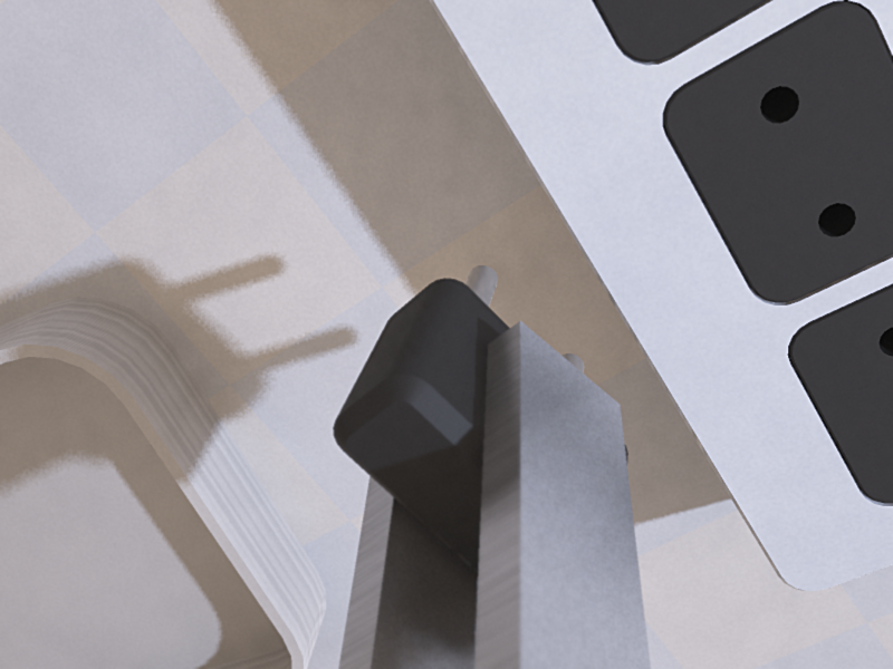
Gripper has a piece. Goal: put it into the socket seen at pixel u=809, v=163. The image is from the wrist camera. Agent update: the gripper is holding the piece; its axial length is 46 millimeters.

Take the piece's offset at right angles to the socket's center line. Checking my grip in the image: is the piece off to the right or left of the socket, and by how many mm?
Left, 43.2 mm
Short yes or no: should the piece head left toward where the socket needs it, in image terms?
No
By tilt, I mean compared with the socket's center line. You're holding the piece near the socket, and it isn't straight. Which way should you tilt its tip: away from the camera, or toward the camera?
away
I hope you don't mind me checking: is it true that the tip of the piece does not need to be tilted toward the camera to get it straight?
Yes
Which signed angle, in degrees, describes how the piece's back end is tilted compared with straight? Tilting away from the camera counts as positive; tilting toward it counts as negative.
+2°
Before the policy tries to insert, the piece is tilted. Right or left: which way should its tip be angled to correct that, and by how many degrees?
Left, 6 degrees
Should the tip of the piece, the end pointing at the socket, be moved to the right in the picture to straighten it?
No
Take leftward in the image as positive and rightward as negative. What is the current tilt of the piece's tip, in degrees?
-6°
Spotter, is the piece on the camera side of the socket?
No
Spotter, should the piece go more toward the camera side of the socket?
Yes
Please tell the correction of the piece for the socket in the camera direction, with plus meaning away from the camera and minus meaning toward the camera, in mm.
-12.3 mm
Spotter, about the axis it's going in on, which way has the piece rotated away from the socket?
Counterclockwise
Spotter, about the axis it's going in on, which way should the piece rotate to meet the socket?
Clockwise
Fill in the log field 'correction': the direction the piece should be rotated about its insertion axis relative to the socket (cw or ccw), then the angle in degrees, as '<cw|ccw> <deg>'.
cw 12
